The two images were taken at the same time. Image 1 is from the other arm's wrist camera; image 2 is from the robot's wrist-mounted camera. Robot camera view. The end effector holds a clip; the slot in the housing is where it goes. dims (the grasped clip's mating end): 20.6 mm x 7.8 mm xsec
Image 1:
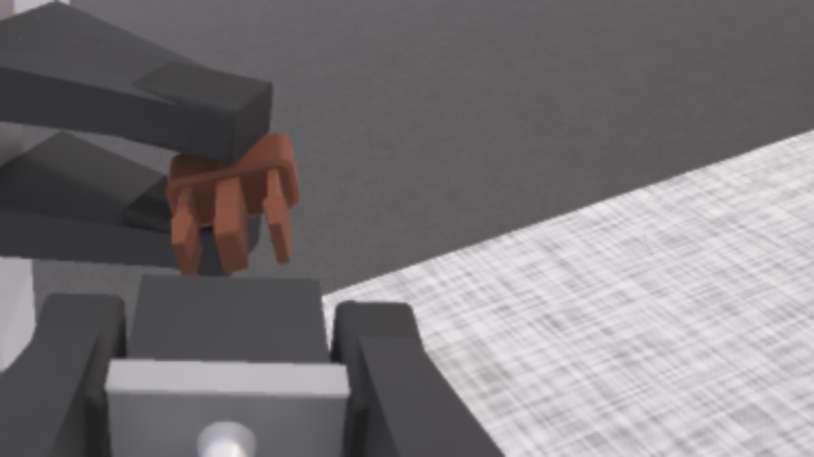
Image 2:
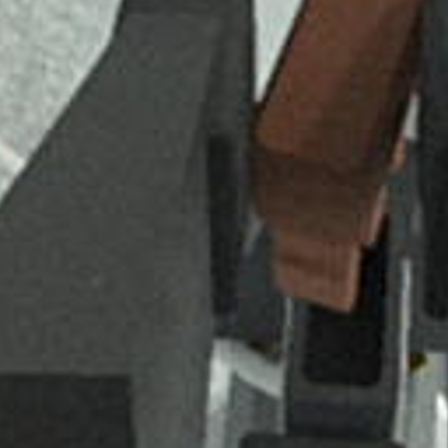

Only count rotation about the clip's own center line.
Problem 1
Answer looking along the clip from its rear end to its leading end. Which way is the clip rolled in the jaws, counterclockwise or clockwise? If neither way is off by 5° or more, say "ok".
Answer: Clockwise

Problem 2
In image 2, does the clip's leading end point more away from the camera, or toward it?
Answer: Away

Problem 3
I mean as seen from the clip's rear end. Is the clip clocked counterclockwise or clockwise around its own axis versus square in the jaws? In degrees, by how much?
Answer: Clockwise, 17°

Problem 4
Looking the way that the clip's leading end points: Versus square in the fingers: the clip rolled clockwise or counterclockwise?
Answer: Clockwise

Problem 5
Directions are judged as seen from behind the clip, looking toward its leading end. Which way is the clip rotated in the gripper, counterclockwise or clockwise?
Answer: Clockwise
